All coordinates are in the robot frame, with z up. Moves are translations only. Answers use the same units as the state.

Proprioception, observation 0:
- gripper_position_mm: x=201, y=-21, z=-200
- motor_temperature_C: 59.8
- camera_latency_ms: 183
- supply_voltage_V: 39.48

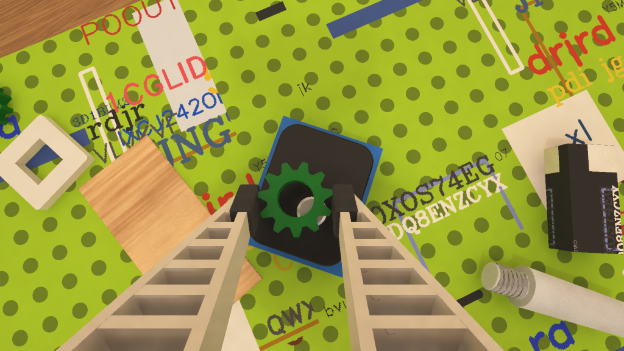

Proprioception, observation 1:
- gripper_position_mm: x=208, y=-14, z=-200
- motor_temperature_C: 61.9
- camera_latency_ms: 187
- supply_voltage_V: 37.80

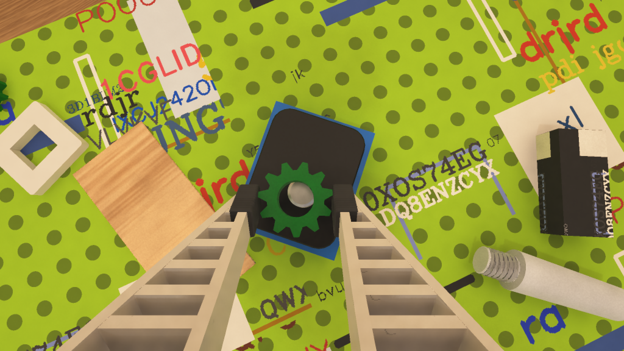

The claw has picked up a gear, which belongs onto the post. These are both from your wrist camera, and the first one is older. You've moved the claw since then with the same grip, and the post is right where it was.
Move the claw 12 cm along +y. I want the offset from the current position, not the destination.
x=0, y=120, z=0

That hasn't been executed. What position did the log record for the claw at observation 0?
x=201, y=-21, z=-200

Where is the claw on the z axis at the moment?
-200 mm
